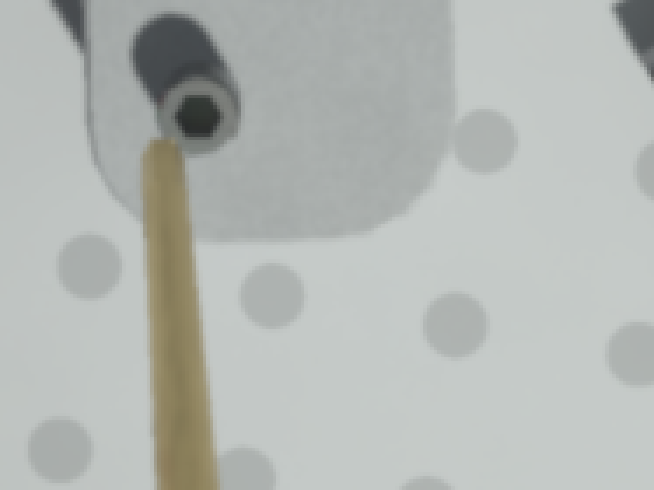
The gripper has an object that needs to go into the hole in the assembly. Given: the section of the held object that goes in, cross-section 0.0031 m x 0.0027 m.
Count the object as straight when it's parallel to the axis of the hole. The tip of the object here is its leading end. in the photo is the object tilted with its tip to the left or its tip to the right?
left
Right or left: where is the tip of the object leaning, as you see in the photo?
left
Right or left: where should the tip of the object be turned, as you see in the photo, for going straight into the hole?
right
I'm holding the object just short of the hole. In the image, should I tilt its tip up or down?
Down
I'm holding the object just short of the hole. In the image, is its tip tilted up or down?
Up
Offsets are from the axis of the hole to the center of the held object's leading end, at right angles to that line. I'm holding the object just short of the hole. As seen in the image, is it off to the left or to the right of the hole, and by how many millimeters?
To the left, 2.2 mm
